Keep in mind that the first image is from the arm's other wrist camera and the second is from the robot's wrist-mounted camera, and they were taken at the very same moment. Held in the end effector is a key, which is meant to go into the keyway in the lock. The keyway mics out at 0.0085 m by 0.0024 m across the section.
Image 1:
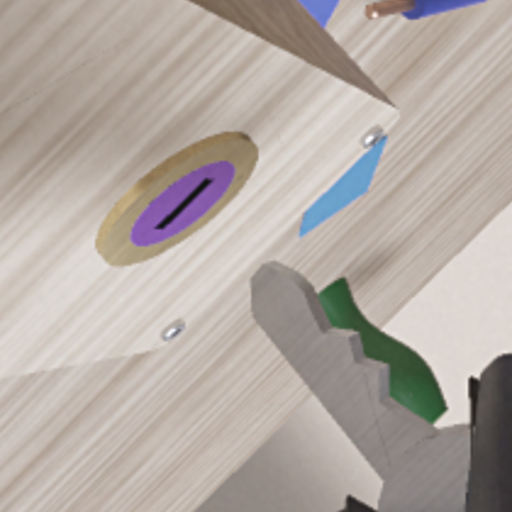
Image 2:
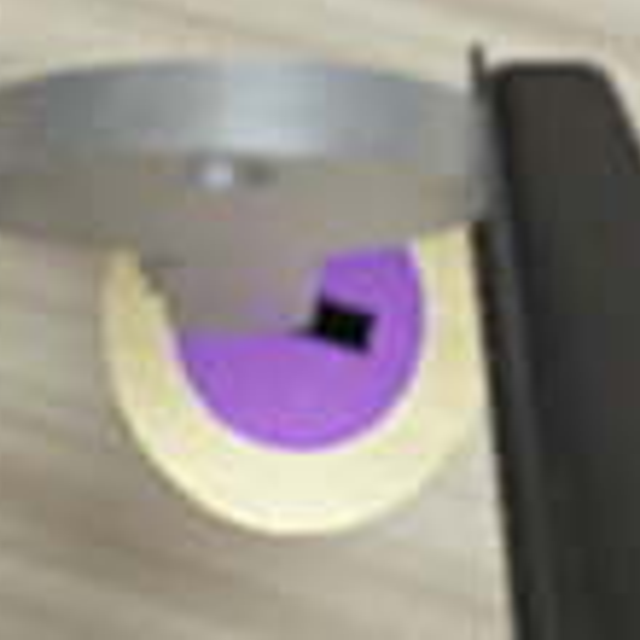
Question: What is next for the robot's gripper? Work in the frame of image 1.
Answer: Roll the key 16 degrees clockwise, as seen from its rear end. Move the key 0.0022 m left and 0.0040 m to the far side. Then guide it straight in.
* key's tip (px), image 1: (262, 269)
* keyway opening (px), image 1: (184, 203)
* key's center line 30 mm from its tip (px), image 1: (444, 493)
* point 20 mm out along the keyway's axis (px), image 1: (291, 337)
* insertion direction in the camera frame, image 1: [-0.66, -0.70, 0.27]
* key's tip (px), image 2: (224, 312)
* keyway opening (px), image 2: (298, 311)
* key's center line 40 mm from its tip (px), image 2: (224, 132)
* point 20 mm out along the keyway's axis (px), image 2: (308, 243)
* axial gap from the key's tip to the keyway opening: 0.0130 m
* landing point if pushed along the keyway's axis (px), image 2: (224, 351)
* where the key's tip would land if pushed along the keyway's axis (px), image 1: (191, 182)

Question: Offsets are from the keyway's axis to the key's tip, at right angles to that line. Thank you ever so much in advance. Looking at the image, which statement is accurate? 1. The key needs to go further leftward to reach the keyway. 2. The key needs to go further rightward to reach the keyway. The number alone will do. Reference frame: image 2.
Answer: 2

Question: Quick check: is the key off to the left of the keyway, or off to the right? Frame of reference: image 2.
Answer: It's off to the left.

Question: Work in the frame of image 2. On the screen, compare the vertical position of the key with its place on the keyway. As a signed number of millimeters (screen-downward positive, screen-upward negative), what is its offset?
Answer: +2.0 mm

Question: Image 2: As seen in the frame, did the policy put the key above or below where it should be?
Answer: Below
